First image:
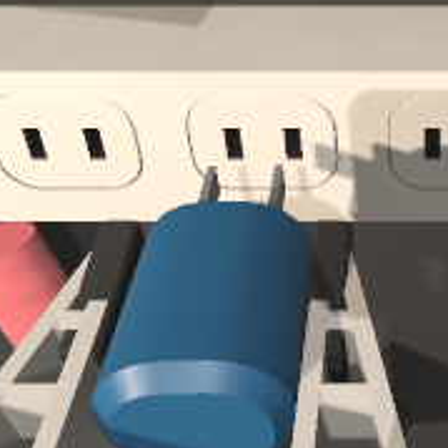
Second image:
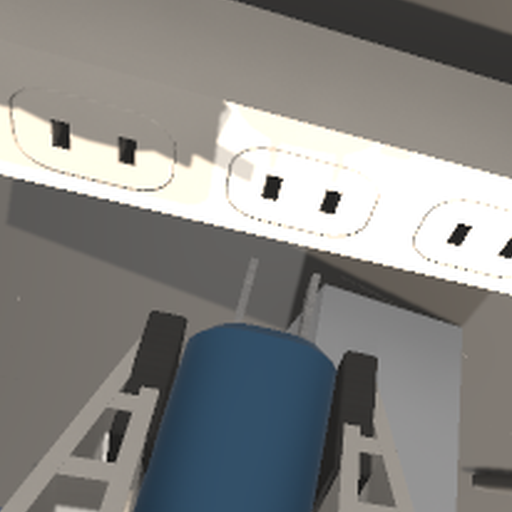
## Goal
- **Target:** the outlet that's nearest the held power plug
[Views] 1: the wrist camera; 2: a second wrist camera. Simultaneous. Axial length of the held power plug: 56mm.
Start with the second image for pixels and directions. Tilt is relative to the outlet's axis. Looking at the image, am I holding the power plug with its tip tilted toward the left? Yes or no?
No

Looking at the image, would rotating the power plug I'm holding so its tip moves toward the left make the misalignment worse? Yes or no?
No

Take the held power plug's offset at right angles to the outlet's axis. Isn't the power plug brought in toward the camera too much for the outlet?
No

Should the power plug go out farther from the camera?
No
